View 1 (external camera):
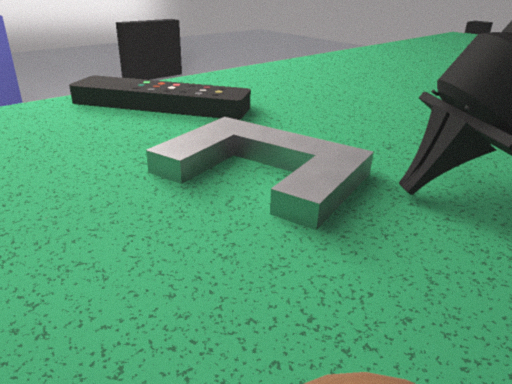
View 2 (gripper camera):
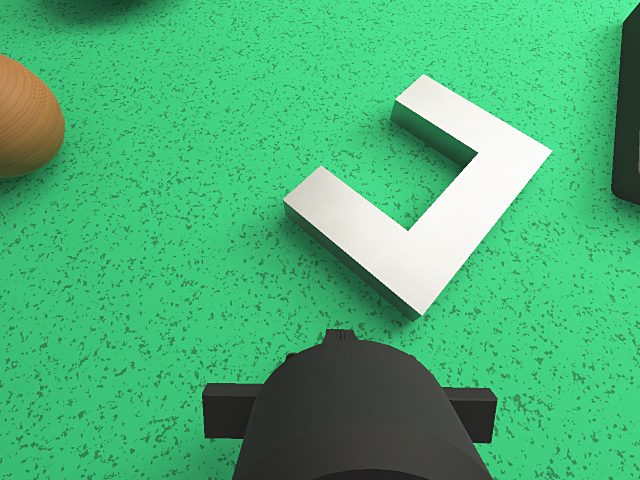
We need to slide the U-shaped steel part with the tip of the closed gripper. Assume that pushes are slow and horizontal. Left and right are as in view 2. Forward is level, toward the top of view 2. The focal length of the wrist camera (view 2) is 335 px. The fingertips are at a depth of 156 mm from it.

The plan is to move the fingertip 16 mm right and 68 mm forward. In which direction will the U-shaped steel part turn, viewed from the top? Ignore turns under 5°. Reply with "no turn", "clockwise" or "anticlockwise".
clockwise
